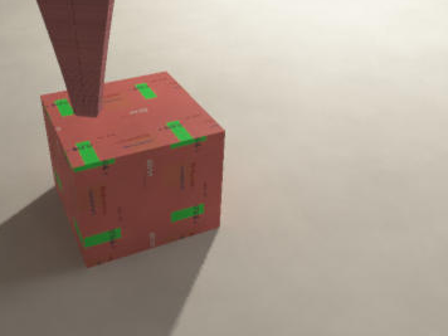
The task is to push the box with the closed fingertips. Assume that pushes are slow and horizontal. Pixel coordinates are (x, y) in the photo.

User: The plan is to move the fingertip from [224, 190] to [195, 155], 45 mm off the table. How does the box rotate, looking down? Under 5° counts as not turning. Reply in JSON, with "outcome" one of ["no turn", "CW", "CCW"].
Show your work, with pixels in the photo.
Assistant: In the photo, it goes mostly up.
The center of mass is at [129, 161]. Projected to the push's height, it's at [129, 147].
The push's line passes right of the center of mass.
Pushing up, right of the center of mass, turns it counterclockwise.
Answer: {"outcome": "CCW"}
